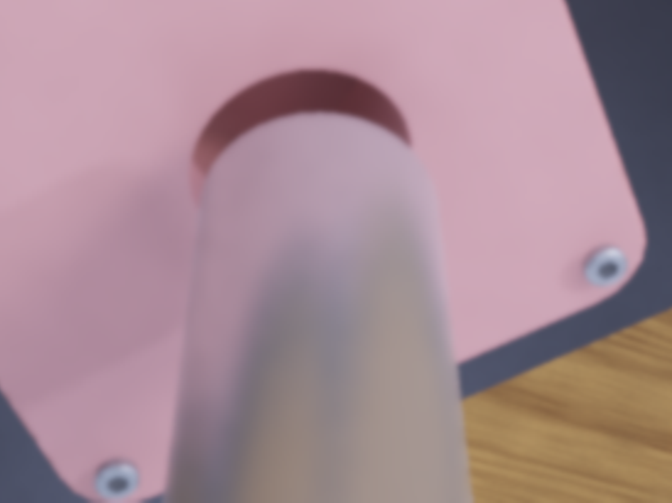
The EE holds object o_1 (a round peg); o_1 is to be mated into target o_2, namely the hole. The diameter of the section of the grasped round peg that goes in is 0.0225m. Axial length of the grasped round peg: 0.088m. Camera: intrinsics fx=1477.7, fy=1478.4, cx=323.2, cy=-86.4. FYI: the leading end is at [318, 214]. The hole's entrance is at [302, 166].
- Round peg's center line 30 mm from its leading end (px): [317, 455]
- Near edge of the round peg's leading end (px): [289, 116]
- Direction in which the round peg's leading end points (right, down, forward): [0.00, -0.43, 0.90]
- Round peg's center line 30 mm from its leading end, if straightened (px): [390, 448]
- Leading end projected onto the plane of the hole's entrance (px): [301, 159]
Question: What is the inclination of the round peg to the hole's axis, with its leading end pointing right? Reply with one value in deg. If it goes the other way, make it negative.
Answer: 10
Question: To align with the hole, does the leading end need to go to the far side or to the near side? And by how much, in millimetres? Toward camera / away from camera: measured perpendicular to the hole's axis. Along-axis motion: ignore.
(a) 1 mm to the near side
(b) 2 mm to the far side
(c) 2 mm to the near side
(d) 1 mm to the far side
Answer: d
